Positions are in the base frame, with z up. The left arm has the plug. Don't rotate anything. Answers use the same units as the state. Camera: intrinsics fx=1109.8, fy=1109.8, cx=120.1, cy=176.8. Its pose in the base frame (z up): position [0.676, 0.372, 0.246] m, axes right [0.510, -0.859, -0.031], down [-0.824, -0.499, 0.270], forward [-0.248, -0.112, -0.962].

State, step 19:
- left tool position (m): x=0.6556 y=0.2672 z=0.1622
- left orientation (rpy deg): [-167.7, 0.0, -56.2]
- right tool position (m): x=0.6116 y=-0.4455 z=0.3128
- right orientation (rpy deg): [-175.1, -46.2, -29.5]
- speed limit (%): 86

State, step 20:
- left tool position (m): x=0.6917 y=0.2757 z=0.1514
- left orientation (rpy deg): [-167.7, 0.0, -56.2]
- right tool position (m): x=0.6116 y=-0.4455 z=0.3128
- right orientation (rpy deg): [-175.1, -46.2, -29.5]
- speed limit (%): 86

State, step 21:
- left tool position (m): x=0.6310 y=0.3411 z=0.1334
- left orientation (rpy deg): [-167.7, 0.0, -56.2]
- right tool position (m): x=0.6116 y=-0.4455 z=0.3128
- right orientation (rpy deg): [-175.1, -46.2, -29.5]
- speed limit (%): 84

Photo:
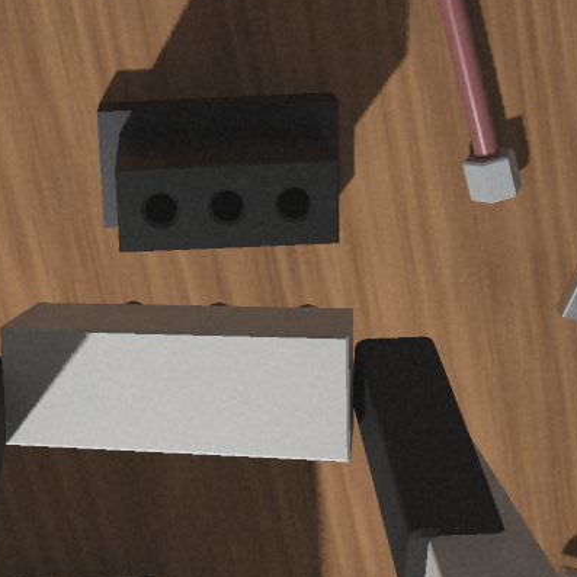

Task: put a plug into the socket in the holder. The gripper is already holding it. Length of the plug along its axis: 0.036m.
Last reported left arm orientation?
[-167.7, 0.0, -56.2]
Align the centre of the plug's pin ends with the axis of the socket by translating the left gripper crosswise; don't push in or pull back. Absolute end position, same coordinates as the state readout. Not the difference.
x=0.6335 y=0.3376 z=0.1334
